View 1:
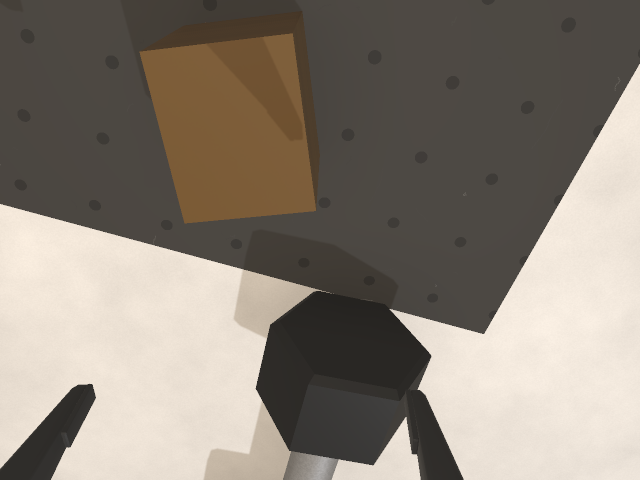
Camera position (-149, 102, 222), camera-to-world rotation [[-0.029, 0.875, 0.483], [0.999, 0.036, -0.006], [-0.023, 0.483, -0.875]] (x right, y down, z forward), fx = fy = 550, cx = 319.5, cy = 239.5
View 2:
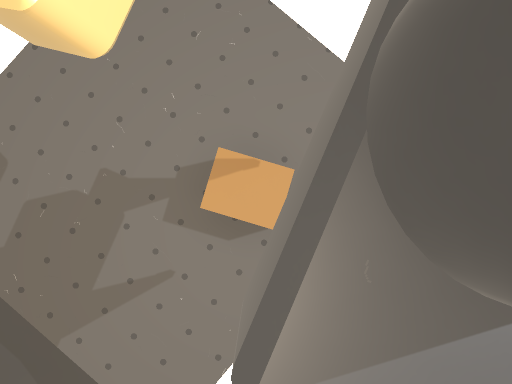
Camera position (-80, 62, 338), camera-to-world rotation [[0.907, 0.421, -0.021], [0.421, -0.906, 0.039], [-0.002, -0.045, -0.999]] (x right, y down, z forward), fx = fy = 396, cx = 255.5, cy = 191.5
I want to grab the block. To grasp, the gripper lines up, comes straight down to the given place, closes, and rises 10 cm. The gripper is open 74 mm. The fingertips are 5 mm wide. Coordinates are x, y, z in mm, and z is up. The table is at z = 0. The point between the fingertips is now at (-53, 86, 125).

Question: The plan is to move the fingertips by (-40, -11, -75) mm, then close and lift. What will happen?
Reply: It's held firmly, and lifts cleanly.

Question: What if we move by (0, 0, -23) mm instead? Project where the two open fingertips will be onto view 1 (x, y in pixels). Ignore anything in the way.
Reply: (126, 330) and (395, 335)

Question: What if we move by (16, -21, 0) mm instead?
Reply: (23, 434) and (314, 439)

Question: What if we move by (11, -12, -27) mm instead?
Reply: (94, 348) and (347, 352)

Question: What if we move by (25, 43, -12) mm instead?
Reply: (277, 431) and (543, 436)
